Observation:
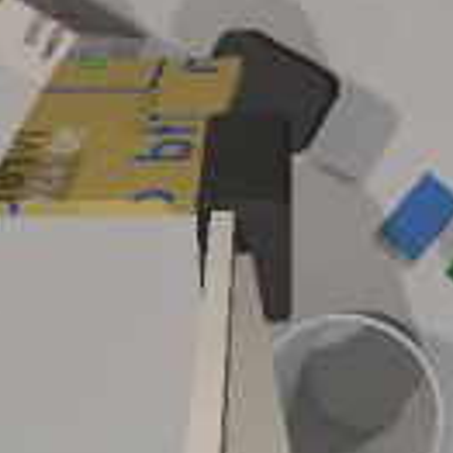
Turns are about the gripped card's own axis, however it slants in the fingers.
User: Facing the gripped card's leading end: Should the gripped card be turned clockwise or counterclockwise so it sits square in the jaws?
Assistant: Counterclockwise
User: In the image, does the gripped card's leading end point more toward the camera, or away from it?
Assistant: Away
